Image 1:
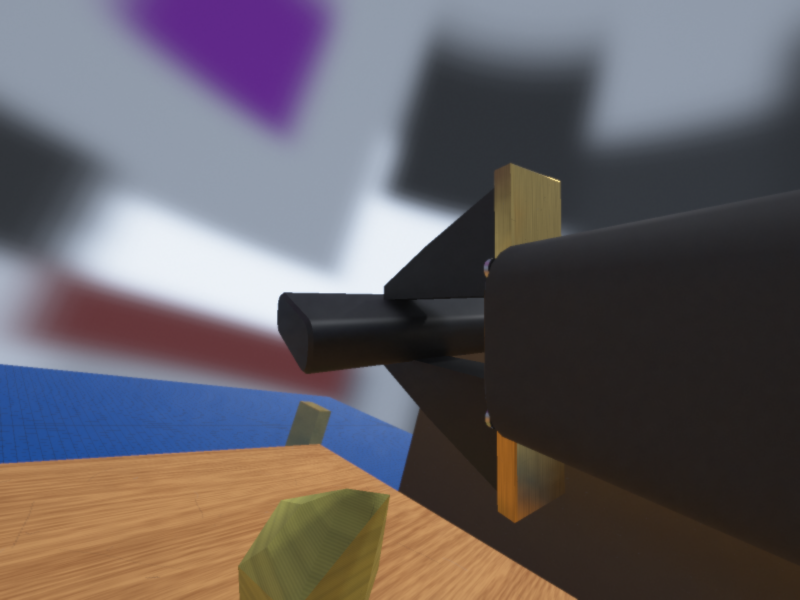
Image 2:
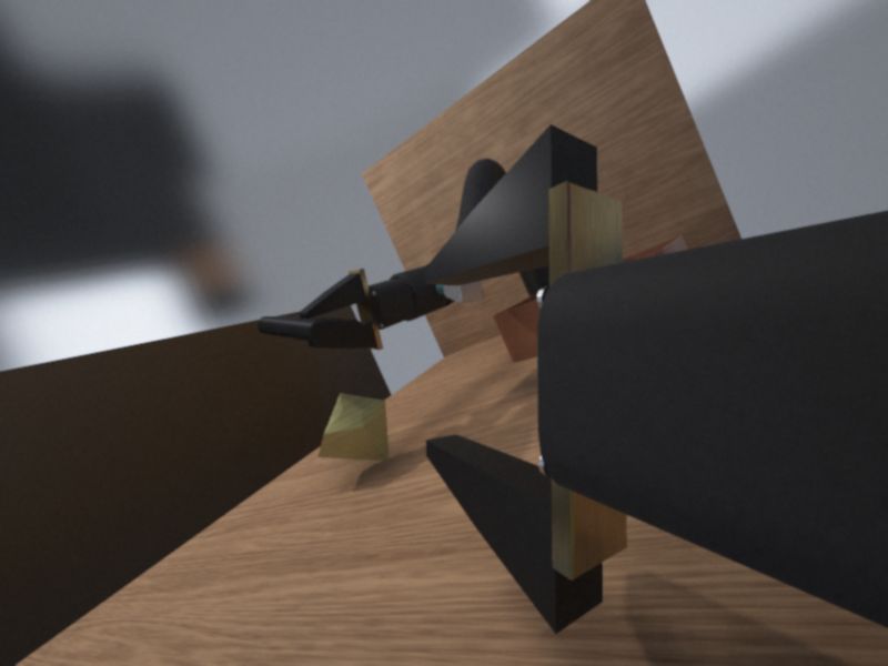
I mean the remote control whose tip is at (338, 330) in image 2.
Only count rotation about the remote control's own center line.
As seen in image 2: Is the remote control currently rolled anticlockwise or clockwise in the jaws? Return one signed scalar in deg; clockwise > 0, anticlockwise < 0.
15.6
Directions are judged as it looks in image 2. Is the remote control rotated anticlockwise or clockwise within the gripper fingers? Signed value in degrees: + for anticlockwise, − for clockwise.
-15.6
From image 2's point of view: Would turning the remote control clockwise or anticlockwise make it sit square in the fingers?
Anticlockwise
